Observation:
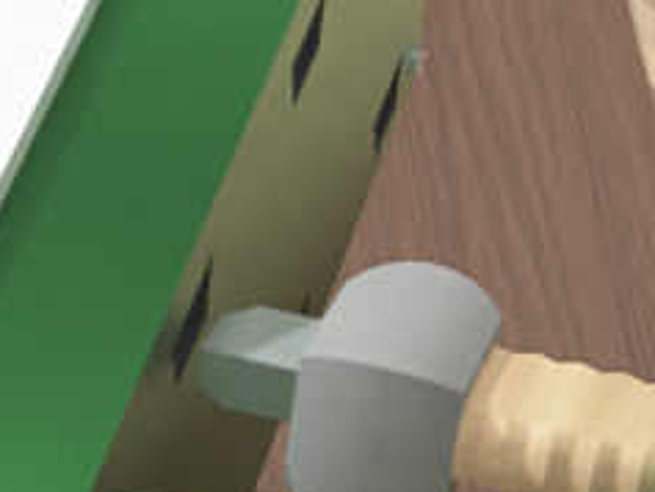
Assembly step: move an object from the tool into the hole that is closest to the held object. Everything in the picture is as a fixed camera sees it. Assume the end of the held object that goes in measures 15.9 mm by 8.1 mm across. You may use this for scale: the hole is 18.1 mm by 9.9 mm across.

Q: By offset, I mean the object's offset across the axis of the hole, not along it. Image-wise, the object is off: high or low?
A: Low
